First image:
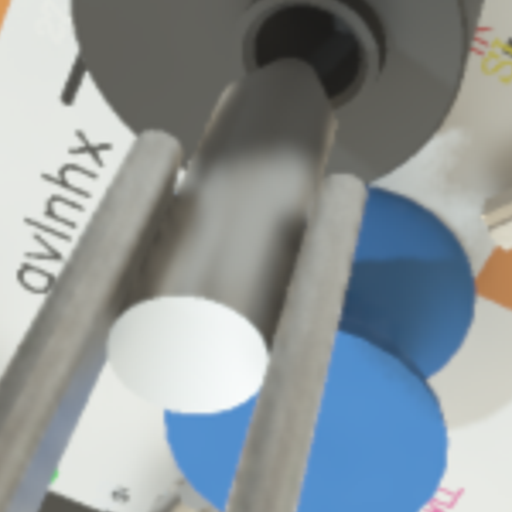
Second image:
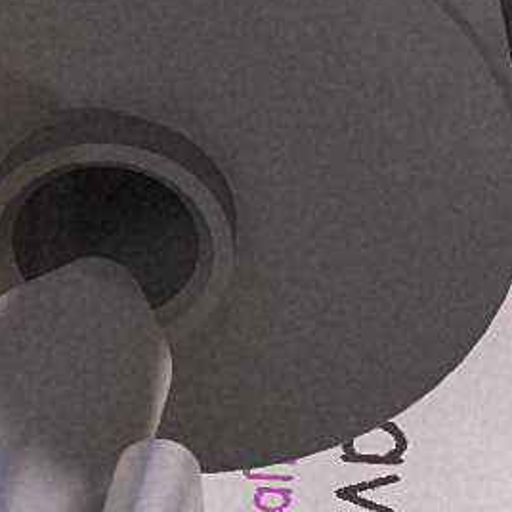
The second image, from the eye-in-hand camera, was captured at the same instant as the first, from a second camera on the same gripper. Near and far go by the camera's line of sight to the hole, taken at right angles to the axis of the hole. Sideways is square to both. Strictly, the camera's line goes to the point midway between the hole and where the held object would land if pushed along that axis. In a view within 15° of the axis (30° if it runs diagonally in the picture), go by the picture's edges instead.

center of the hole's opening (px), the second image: (104, 253)
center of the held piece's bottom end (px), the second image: (97, 295)
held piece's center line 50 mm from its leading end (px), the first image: (219, 272)
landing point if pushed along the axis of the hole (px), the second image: (105, 253)
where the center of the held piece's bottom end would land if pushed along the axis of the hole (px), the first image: (303, 58)
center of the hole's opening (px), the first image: (304, 58)
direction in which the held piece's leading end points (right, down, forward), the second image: [-0.02, -0.39, 0.92]

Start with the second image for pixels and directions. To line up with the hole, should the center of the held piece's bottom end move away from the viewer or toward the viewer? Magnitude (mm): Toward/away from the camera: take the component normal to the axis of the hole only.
0.0 mm

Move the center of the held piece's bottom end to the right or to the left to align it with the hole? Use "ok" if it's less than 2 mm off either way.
ok

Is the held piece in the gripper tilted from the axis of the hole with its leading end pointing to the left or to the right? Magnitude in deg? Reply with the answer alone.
right, 5.6°

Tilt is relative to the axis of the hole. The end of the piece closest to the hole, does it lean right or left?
It leans right.
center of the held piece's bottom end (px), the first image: (291, 80)
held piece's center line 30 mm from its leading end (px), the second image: (32, 465)
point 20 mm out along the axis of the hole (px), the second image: (83, 358)
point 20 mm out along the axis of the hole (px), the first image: (273, 113)

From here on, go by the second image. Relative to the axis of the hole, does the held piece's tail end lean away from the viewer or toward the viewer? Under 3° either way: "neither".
neither
